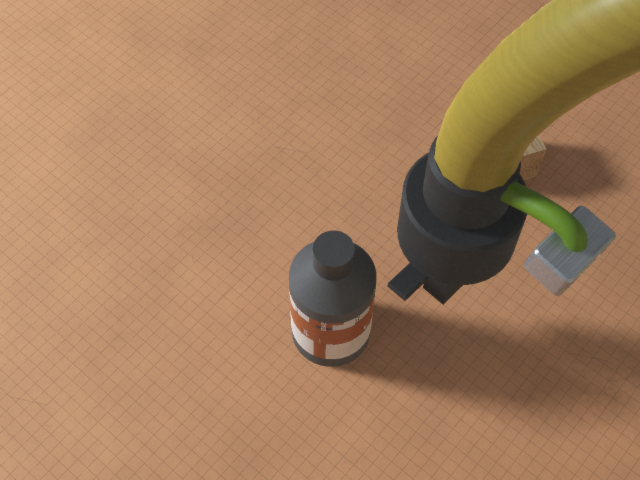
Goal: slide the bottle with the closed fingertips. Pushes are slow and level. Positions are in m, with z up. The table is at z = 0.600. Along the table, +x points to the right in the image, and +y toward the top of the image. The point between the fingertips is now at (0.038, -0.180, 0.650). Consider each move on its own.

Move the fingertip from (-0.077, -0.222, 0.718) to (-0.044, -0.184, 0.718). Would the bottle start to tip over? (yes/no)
yes

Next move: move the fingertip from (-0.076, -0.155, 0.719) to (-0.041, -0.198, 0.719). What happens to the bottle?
It starts to tip over.

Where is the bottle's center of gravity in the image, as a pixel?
(332, 299)

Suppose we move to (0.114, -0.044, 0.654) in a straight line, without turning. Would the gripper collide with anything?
No.
